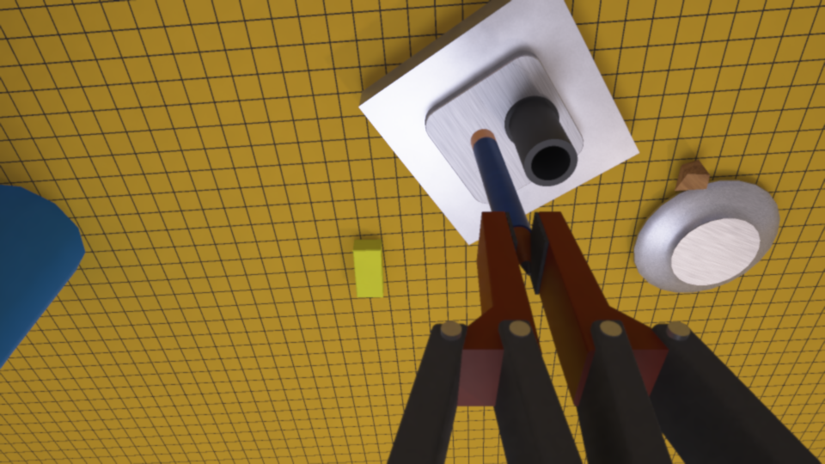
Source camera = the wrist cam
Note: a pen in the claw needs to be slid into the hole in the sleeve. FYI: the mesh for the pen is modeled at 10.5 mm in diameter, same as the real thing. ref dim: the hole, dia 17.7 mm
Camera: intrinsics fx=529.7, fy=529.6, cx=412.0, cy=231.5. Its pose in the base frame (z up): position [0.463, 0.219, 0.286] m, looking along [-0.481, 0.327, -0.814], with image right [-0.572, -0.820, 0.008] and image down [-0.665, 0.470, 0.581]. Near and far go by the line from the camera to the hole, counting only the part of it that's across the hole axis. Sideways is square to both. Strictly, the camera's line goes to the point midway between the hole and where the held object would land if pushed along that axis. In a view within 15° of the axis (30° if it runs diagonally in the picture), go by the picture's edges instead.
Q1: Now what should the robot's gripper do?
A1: Shift the pen 23.7 mm right and 27.1 mm away from the camera. Then guide it straight in.
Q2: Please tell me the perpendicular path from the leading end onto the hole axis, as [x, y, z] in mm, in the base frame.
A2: [-31.0, -18.3, 0.0]
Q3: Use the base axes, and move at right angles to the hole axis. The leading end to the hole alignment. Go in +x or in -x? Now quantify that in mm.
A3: -x, 31.0 mm
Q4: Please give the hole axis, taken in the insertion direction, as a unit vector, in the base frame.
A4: [0.00, 0.00, -1.00]
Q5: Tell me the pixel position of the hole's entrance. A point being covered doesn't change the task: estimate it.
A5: (550, 163)
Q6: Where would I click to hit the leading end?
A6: (482, 139)
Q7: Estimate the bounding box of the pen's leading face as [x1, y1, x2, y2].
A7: [472, 130, 492, 148]
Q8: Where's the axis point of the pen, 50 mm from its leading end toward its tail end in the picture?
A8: (504, 201)
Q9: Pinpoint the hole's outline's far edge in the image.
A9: (555, 179)
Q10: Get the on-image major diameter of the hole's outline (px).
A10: 41 px
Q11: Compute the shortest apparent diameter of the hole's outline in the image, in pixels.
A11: 33 px
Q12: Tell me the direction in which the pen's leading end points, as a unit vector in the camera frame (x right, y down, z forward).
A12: [-0.04, -0.58, 0.81]
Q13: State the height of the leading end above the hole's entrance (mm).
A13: 6.0 mm
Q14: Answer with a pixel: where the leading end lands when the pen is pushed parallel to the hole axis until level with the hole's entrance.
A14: (480, 133)
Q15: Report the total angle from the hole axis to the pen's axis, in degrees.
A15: 2 degrees
